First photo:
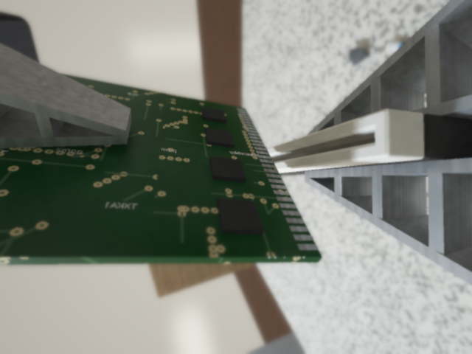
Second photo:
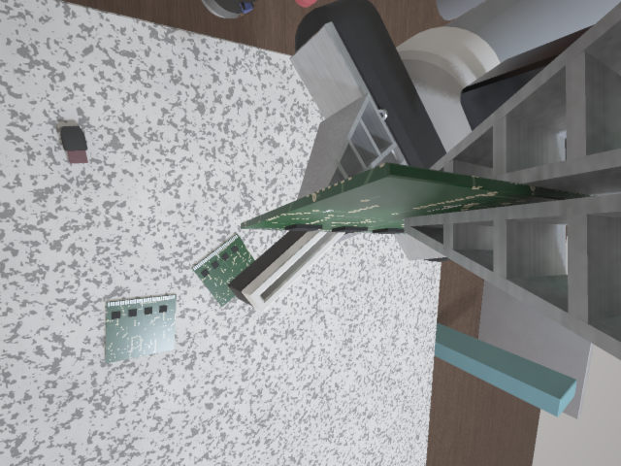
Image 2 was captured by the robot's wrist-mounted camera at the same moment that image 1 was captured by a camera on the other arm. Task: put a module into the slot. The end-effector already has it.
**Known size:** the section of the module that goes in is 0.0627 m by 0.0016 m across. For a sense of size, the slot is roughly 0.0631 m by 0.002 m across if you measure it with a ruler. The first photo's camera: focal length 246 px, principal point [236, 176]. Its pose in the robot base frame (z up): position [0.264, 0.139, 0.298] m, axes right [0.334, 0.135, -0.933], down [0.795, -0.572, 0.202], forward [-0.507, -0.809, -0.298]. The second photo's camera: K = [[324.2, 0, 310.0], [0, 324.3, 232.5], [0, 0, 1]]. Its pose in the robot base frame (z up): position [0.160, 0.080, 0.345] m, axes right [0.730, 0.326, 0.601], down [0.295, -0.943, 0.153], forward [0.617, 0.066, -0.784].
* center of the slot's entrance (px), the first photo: [275, 157]
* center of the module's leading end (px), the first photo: [269, 157]
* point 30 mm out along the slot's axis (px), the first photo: [159, 152]
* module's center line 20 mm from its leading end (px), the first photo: [194, 147]
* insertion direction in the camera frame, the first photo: [0.95, 0.01, 0.30]
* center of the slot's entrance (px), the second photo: [334, 229]
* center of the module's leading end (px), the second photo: [338, 229]
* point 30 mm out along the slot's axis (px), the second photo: [404, 226]
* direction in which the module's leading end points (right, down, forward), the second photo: [-0.45, 0.08, 0.89]
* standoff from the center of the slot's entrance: 1.8 mm
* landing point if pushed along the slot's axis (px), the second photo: [334, 230]
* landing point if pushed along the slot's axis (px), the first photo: [275, 157]
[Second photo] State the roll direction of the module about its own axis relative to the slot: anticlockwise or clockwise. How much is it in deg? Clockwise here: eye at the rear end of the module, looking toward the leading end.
40 degrees clockwise
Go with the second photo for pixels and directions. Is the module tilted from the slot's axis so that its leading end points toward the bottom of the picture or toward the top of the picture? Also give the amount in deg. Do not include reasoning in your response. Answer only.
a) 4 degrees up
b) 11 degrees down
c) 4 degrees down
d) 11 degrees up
c
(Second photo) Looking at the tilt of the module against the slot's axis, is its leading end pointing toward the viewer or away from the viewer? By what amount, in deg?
3 degrees away
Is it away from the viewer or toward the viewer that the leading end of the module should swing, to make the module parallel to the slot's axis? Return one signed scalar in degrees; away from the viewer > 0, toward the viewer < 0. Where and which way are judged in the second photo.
-3
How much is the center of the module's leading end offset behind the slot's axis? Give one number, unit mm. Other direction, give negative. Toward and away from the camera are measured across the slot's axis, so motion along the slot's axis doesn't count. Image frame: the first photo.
-0.1
